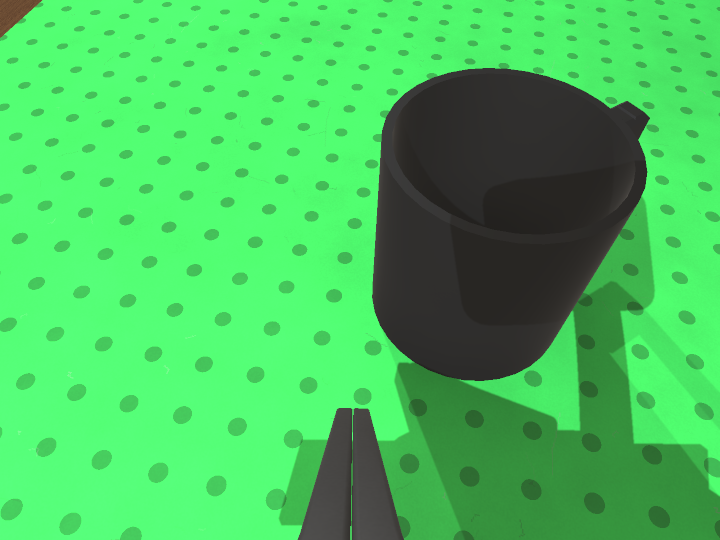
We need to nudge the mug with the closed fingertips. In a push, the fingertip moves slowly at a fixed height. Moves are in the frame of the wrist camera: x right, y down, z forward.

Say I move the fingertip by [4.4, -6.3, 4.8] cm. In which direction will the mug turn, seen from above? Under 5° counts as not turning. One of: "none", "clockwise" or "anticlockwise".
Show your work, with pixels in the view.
The push goes from [352, 416] to [476, 208].
In the view, it goes mostly up.
The center of mass is at [492, 237]. Projected to the push's height, it's at [504, 199].
The push's line passes left of the center of mass.
Pushing up, left of the center of mass, turns it clockwise.
Answer: clockwise
